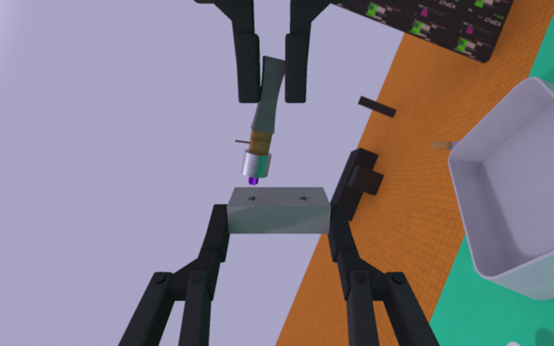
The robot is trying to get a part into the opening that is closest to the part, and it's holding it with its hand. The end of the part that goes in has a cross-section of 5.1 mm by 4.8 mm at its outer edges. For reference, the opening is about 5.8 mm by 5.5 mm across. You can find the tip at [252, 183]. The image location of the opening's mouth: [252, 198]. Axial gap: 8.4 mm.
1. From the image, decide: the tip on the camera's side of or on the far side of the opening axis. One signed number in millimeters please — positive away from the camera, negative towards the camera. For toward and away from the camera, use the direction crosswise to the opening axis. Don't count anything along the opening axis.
-1
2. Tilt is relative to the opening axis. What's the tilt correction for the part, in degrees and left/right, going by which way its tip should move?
11.5° right
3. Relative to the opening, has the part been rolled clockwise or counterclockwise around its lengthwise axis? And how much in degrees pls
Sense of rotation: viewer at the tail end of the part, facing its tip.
Hard to tell from this view: probably between 12.0° clockwise and 34.0° counterclockwise. A closer look or another angle would help.
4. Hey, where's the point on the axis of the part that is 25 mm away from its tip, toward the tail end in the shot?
[261, 135]
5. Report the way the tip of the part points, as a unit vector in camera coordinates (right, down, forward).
[-0.20, 0.92, 0.33]
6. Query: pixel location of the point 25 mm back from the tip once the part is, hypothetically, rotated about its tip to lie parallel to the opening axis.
[250, 134]
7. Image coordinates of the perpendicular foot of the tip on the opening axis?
[251, 183]
